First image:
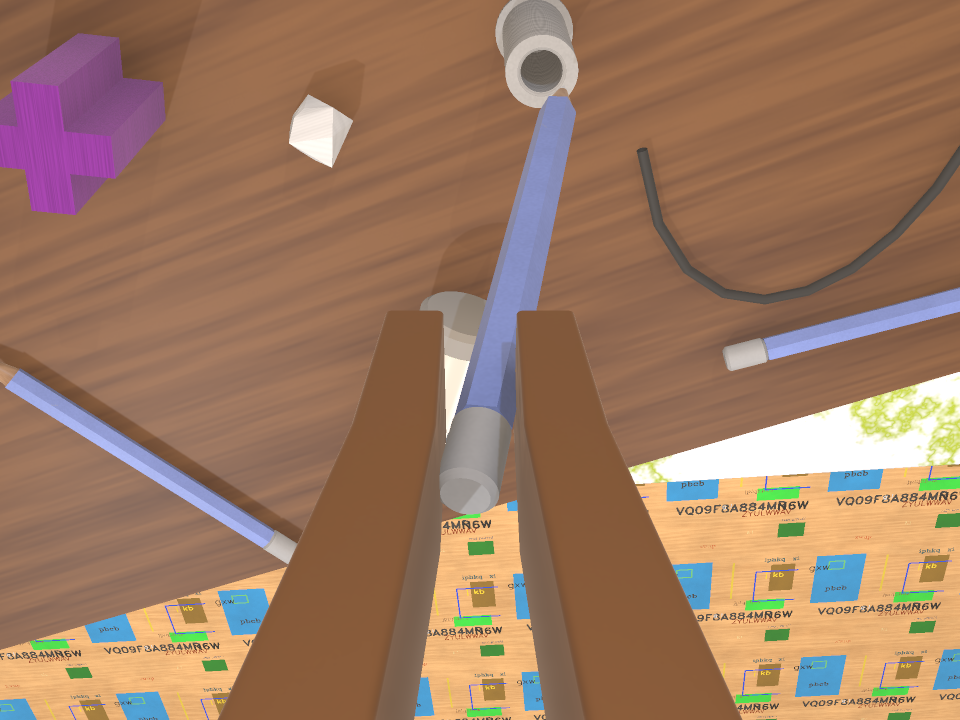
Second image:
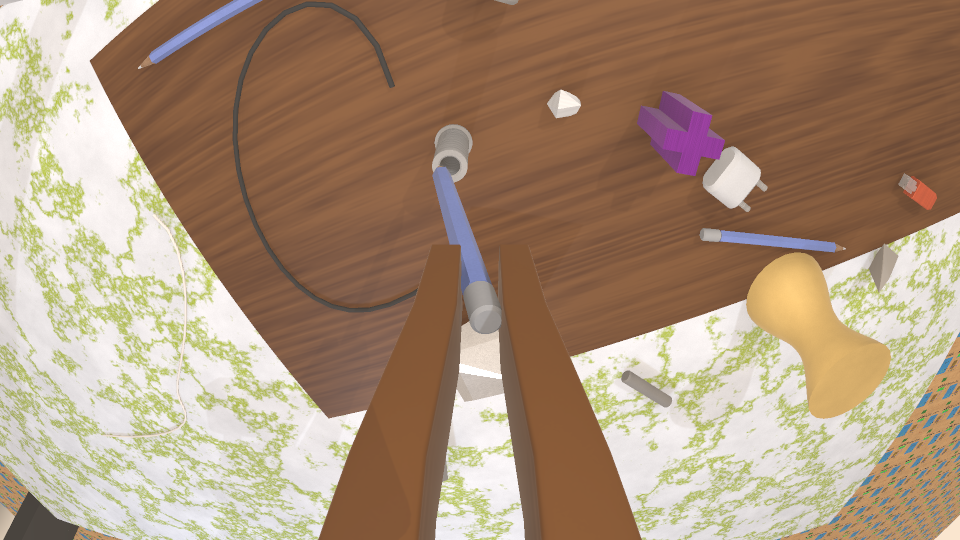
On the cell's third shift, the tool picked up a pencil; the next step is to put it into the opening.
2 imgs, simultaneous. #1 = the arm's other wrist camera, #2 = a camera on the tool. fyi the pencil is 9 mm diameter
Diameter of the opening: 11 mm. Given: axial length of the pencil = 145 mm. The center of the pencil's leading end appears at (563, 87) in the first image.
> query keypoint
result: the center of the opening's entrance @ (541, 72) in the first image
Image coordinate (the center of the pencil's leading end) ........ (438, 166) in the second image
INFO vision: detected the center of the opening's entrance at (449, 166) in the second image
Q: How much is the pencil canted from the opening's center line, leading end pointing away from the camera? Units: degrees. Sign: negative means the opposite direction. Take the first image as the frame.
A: -3
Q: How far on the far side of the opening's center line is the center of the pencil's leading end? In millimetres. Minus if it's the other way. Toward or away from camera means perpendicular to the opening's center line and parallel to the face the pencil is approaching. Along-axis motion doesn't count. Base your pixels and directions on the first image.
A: 3.6
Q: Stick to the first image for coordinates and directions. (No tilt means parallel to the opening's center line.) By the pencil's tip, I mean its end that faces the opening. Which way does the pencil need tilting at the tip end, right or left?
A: Left
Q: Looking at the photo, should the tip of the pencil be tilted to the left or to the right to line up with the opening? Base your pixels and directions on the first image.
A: To the left.
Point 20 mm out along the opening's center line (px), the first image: (546, 96)
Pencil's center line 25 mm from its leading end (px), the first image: (553, 127)
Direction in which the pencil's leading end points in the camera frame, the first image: [0.16, -0.61, 0.78]
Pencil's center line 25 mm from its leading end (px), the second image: (443, 180)
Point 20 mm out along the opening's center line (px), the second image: (447, 181)
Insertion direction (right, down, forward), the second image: [0.00, -0.54, 0.84]
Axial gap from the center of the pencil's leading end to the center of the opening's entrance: 5.2 mm
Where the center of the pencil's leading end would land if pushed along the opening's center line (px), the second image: (439, 162)
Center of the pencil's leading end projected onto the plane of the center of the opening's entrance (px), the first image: (562, 81)
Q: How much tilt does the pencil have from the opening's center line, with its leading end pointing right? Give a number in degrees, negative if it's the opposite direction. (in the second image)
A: -8
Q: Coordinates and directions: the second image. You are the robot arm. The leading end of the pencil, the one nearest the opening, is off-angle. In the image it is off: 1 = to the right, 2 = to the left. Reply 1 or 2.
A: 2
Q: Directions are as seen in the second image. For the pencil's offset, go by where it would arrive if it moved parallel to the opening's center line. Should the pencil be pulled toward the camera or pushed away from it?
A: pushed
